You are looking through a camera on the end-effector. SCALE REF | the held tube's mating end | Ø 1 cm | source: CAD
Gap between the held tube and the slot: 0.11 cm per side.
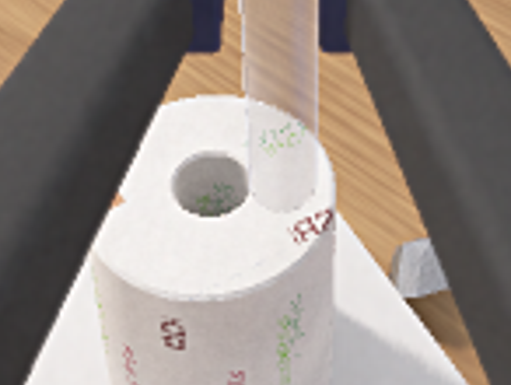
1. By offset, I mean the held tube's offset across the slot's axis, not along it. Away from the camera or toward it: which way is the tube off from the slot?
toward
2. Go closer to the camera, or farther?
Farther.
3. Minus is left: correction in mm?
-10.6 mm
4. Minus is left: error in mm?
10.6 mm
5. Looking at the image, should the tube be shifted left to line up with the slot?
Yes
